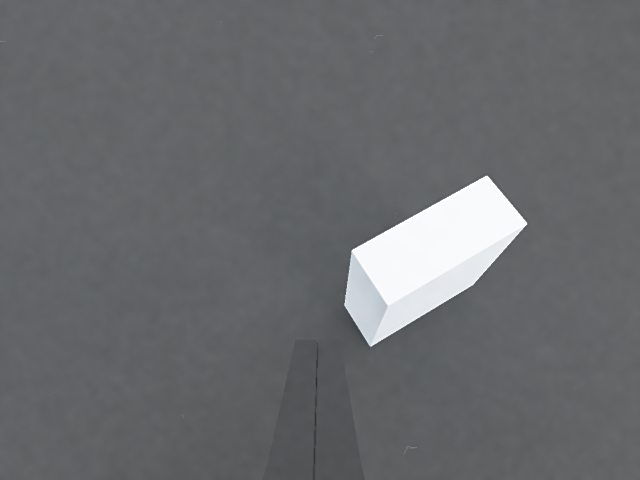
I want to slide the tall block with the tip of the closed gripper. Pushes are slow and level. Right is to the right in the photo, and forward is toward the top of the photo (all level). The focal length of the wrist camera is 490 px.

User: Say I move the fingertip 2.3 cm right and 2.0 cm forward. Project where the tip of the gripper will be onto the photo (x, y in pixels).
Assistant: (389, 290)

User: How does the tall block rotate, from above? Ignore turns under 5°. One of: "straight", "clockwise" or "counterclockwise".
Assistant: straight
